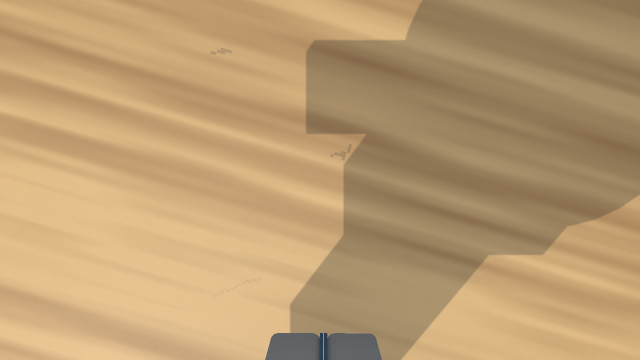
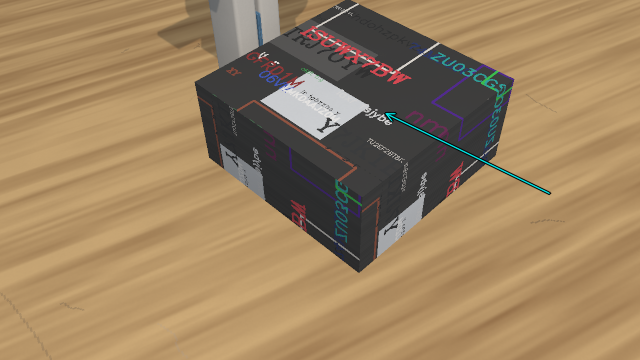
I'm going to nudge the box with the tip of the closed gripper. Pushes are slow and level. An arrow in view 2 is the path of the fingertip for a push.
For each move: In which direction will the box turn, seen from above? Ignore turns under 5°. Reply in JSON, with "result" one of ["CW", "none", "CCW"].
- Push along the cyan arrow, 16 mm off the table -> {"result": "CCW"}
